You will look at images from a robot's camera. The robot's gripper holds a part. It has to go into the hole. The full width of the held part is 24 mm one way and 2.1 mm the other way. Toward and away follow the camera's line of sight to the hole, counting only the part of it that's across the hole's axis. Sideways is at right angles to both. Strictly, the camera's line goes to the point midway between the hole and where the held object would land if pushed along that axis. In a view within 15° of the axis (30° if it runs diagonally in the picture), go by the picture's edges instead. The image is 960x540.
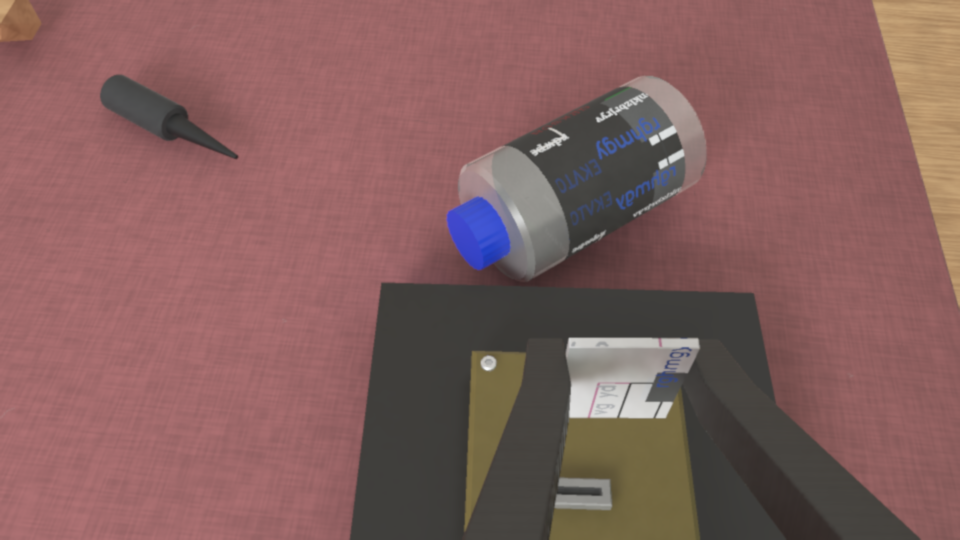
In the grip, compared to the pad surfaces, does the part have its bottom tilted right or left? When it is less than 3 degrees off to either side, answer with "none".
none
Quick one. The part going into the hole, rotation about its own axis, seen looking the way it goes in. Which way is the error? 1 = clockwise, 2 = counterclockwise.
2
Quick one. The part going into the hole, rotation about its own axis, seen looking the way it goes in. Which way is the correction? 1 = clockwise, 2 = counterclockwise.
1
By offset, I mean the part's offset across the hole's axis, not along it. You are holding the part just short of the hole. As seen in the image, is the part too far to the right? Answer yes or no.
Yes
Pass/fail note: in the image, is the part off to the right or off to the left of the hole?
Off to the right
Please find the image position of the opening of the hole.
(558, 490)
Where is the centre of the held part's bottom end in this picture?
(609, 413)
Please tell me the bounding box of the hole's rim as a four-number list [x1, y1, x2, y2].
[515, 484, 602, 496]
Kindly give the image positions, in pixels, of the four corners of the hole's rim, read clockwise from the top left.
(515, 484), (601, 487), (602, 496), (515, 493)
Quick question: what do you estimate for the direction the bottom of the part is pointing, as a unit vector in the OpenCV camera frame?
[0.00, 0.56, 0.83]
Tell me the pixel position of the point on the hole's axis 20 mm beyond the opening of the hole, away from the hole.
(565, 465)
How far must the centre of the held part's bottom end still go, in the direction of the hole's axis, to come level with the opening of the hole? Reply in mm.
56.8 mm
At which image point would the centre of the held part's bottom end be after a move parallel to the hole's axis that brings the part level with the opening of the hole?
(580, 496)
